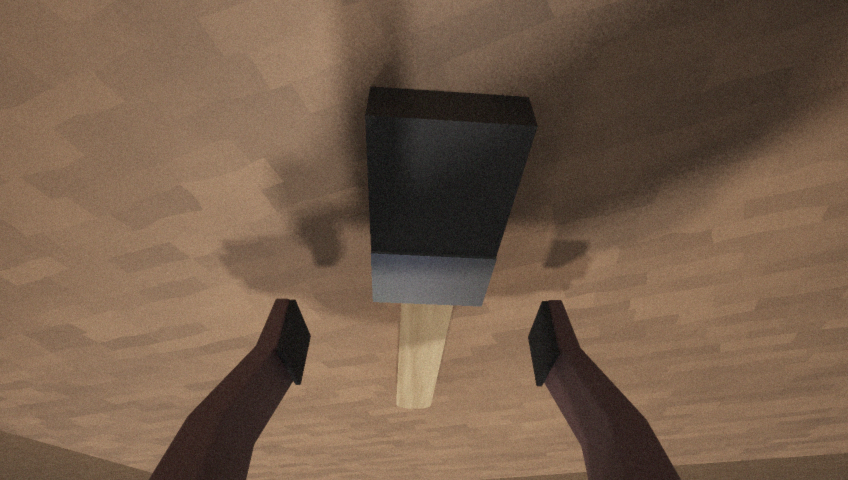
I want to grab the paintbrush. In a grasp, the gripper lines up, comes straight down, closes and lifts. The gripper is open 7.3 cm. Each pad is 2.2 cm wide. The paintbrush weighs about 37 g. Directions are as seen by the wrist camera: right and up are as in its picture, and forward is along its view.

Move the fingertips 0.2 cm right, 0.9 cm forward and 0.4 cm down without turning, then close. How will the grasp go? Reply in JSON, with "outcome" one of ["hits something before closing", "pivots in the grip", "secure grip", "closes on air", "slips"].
{"outcome": "closes on air"}

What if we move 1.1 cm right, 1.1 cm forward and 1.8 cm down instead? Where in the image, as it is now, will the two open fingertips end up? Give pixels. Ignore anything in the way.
(346, 364) and (559, 365)

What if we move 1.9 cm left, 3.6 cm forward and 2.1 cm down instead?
(284, 352) and (464, 353)

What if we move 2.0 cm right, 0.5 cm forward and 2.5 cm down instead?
(370, 392) and (591, 393)

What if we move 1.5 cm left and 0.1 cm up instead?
(257, 313) and (487, 315)
